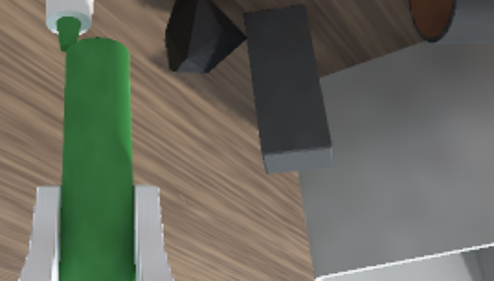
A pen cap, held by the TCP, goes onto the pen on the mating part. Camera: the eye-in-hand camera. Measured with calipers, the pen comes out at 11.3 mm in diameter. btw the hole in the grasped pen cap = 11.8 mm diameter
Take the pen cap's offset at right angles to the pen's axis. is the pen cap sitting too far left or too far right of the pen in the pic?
too far right

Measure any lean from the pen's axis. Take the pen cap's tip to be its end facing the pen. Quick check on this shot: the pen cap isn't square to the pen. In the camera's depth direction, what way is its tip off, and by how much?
Away from the camera, 2°

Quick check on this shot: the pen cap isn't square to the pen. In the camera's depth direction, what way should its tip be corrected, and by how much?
Toward the camera, 2°

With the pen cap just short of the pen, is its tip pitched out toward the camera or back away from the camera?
Back away from the camera
